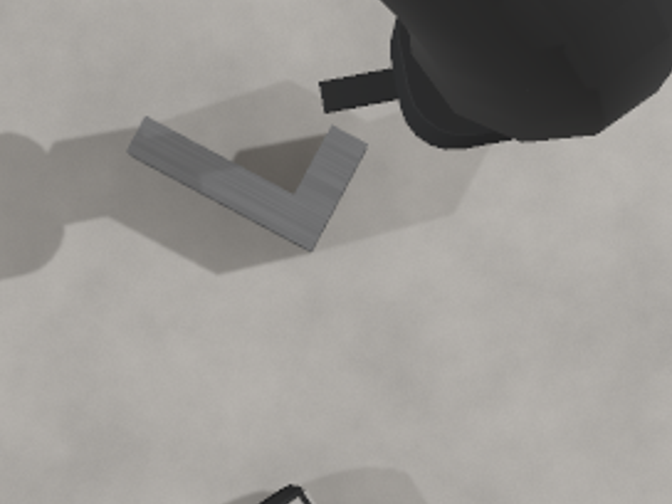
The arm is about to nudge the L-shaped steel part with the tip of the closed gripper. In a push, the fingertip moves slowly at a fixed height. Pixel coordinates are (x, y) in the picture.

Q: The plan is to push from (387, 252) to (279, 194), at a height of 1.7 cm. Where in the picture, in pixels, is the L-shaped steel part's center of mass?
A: (257, 182)

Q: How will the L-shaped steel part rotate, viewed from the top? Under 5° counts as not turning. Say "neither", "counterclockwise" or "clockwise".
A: neither
